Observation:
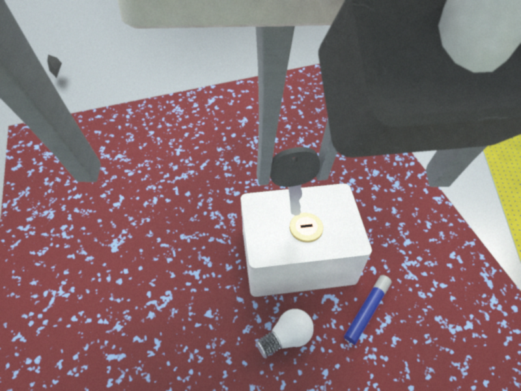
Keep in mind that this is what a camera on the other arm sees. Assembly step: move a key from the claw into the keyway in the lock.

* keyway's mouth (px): [306, 226]
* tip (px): [297, 214]
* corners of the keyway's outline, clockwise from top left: [299, 224], [312, 223], [313, 227], [300, 228]
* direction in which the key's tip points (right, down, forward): [0.11, 0.60, 0.80]
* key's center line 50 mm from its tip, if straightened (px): [304, 157]
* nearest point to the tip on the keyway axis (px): [309, 211]
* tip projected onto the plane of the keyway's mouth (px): [295, 228]
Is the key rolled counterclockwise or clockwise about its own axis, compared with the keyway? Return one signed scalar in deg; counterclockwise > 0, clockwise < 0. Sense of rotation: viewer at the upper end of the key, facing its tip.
2
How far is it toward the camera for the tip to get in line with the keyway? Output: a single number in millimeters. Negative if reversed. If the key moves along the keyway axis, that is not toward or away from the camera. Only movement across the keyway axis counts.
-3.1
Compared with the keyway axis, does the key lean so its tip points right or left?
right
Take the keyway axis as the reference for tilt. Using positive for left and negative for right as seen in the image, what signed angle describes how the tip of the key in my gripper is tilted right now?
-6°
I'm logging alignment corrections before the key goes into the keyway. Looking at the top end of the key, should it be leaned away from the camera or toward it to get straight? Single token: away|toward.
away
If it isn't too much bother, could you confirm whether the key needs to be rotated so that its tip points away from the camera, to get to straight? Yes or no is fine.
No
